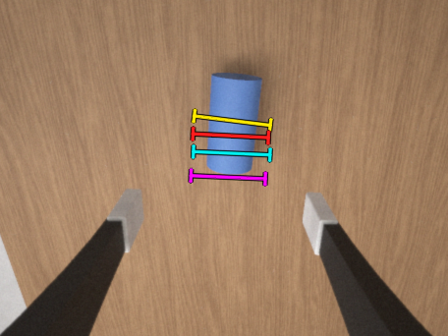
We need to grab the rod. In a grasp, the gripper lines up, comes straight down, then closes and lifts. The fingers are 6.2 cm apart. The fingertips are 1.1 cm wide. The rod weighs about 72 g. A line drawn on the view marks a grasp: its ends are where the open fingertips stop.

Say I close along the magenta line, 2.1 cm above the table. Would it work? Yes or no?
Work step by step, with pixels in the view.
Open fingertips: (190, 175) and (265, 178)
Way in: clear.
Between the pads: nothing. They close 0.4 cm to the side of it.
Answer: No
